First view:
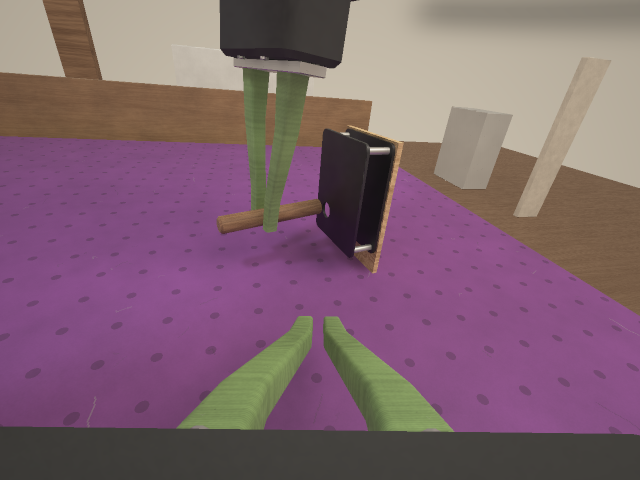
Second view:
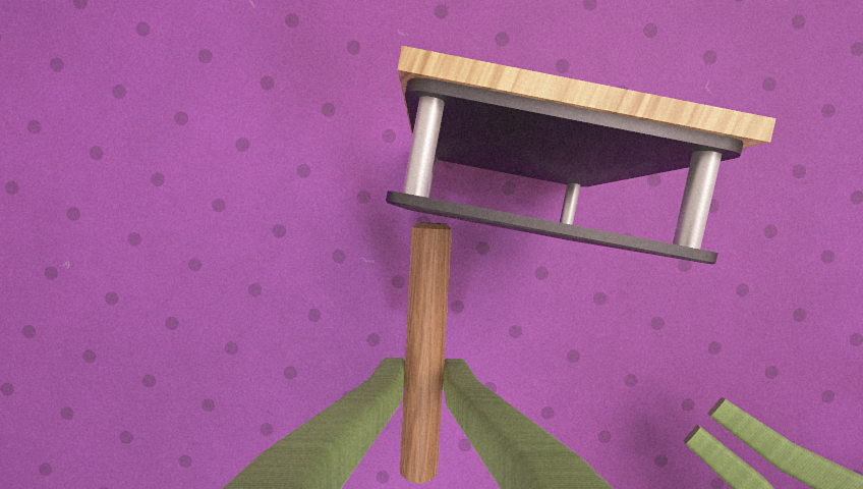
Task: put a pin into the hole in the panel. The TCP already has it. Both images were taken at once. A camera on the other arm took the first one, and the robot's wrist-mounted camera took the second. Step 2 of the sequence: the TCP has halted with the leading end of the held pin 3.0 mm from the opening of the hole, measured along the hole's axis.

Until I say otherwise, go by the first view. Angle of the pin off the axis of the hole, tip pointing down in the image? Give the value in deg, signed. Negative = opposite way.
-4
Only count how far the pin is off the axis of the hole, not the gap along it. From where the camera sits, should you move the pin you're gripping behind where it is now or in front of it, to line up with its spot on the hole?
In front
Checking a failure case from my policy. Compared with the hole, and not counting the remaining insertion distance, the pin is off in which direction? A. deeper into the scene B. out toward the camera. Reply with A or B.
A
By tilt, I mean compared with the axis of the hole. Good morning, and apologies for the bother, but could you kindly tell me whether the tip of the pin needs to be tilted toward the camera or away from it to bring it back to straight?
Toward
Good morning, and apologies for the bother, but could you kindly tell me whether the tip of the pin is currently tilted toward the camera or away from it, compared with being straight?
Away
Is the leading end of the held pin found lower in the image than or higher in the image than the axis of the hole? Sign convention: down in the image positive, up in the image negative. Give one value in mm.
-4
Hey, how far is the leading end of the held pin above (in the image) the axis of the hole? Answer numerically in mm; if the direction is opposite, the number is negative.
4
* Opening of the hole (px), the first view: (326, 209)
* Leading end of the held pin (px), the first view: (319, 205)
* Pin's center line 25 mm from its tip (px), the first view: (294, 210)
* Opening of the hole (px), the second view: (456, 218)
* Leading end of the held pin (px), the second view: (432, 223)
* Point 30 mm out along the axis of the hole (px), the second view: (439, 303)
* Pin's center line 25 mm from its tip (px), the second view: (428, 295)
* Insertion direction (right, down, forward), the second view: [0.19, -0.98, -0.06]
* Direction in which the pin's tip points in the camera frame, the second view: [0.05, -1.00, -0.08]
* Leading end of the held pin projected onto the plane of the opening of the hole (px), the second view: (433, 214)
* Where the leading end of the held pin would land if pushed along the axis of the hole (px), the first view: (322, 205)
